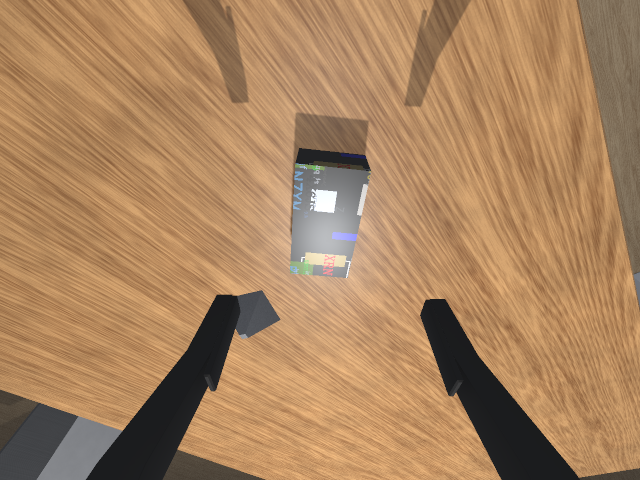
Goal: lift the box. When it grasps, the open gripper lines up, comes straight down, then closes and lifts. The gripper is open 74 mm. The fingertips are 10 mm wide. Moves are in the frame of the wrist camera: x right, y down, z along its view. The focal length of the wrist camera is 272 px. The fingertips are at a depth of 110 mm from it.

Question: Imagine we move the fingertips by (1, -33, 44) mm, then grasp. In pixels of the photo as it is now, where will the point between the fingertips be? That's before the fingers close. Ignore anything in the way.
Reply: (329, 228)

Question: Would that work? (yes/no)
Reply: no
